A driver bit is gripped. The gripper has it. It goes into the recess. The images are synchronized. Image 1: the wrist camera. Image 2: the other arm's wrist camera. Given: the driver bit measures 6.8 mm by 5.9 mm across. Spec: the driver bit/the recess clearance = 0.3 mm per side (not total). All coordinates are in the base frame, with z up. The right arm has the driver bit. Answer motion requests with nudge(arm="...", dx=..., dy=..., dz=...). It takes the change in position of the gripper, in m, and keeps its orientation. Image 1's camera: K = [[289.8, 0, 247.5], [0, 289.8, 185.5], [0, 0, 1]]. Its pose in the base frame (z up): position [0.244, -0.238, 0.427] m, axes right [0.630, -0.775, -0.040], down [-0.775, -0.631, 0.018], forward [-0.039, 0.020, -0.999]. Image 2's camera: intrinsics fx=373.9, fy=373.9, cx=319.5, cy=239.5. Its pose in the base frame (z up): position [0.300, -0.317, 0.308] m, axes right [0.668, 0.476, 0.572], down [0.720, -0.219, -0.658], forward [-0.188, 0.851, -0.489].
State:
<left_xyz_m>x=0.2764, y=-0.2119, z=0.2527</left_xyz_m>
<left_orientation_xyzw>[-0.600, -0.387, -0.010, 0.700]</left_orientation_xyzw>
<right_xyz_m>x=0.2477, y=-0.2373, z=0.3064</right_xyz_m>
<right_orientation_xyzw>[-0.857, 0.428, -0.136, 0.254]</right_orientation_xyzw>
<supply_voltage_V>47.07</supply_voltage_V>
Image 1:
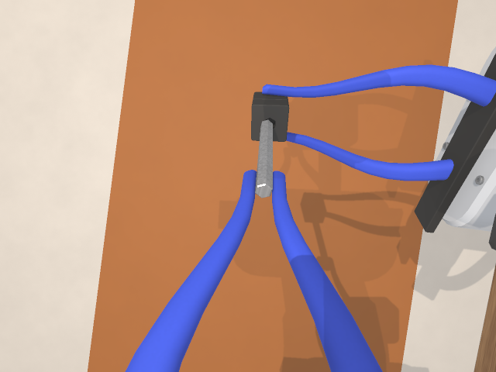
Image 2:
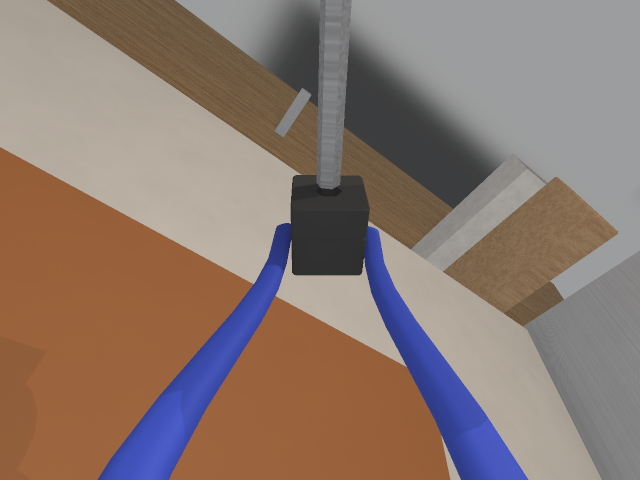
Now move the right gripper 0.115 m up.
nudge(arm="right", dx=0.0000, dy=0.0000, dz=0.1150)

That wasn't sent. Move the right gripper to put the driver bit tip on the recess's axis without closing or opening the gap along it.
nudge(arm="right", dx=0.0011, dy=-0.0011, dz=0.0001)
